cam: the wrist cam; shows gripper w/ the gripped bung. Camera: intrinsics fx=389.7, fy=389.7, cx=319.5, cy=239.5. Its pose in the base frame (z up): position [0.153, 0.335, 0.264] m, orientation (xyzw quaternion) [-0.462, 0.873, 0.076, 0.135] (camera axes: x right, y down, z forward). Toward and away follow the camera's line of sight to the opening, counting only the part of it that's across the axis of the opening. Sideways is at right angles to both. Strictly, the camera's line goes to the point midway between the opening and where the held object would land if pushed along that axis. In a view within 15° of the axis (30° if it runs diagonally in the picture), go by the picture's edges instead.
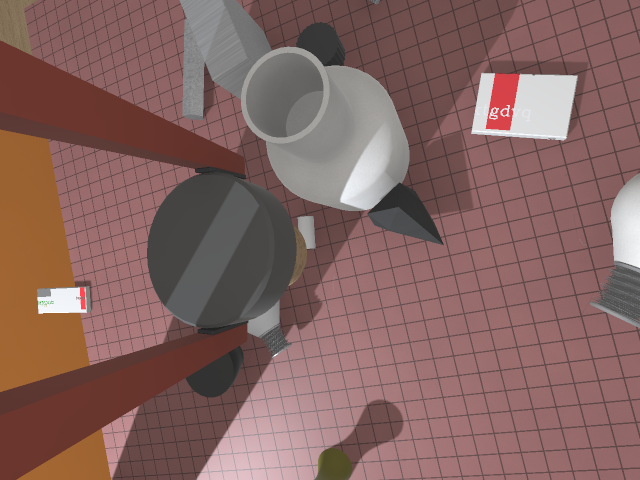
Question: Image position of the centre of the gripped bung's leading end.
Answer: (275, 254)
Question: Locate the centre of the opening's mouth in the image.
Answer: (283, 95)
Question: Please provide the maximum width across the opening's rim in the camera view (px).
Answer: 87
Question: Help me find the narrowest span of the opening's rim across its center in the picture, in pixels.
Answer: 75
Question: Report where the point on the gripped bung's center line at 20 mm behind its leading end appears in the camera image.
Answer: (246, 252)
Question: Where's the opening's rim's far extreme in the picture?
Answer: (248, 84)
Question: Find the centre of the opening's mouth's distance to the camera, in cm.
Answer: 15.9 cm
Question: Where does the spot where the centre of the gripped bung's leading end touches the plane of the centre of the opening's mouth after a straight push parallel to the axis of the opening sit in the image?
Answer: (277, 254)
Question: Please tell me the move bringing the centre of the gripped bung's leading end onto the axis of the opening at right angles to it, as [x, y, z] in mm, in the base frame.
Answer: [48.5, -36.3, 0.0]
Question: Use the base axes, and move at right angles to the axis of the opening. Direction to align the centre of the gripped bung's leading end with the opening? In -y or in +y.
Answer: -y
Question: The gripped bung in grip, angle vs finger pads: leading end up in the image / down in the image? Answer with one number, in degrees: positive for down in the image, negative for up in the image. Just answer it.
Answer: +4.6
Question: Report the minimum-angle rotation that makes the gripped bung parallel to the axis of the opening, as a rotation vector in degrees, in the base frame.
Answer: [1, -6, 0]
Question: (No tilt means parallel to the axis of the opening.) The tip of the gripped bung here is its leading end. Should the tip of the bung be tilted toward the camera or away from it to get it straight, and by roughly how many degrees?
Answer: Away from the camera, 6.0°
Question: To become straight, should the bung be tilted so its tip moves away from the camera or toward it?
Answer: It should be tilted so its tip moves away from the camera.
